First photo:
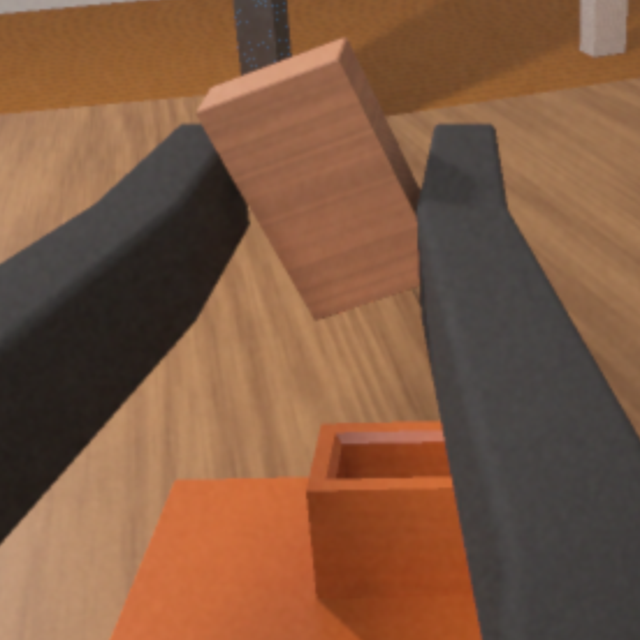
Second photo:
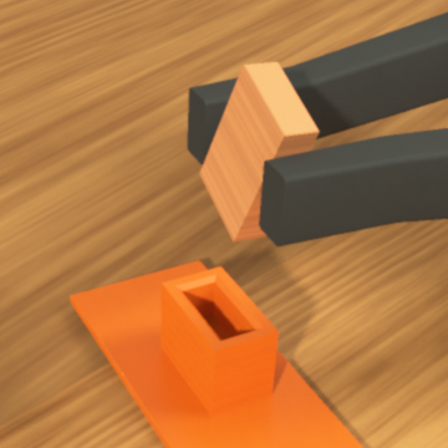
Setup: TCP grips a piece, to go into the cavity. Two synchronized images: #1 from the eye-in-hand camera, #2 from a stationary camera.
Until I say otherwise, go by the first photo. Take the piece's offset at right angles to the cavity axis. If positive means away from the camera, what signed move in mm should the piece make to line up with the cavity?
+0.6 mm
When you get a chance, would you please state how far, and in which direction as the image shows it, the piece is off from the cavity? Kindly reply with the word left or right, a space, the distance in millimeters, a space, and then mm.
left 2.2 mm
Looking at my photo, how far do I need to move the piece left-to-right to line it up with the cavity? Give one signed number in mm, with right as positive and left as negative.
+2.2 mm
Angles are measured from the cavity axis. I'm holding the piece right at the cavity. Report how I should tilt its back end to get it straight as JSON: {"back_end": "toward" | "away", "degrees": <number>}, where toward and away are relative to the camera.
{"back_end": "away", "degrees": 2}
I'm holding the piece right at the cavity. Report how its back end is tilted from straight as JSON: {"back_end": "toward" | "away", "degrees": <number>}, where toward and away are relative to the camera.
{"back_end": "toward", "degrees": 2}
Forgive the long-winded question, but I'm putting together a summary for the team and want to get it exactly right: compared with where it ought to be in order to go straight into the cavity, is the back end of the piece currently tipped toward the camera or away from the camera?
Toward
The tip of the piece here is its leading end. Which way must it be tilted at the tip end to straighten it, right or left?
left
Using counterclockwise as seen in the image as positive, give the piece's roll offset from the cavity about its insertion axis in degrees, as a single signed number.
-2
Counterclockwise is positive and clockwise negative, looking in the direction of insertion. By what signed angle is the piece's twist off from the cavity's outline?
-2°
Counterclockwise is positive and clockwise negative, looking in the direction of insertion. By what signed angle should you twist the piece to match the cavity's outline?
+2°
